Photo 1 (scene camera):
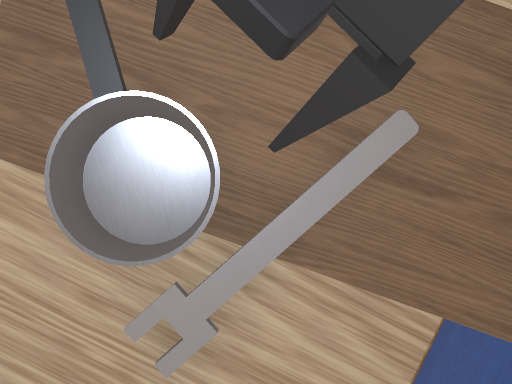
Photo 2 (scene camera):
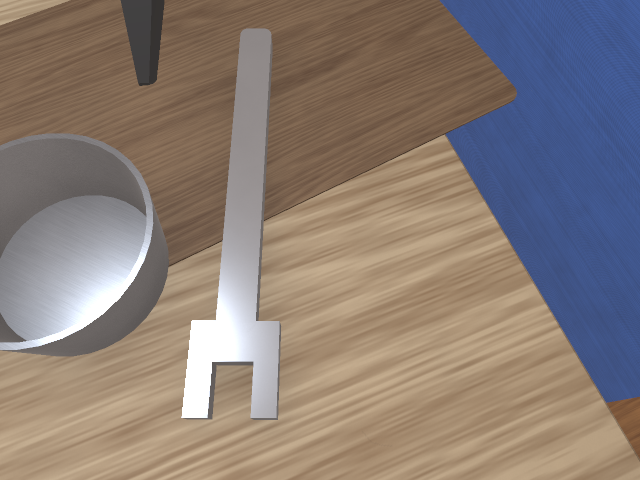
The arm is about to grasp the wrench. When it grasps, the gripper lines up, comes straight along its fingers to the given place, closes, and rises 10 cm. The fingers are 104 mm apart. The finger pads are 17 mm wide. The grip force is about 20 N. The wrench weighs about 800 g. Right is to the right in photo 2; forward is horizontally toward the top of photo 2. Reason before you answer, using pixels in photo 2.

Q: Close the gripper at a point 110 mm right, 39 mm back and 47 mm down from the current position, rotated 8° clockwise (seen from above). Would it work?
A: Open fingertips: [167, 182] and [329, 192]
Their height above the table: 20 mm
Way in: clear.
Between the pads: nothing. They close 1 mm to the side of it.
Answer: No
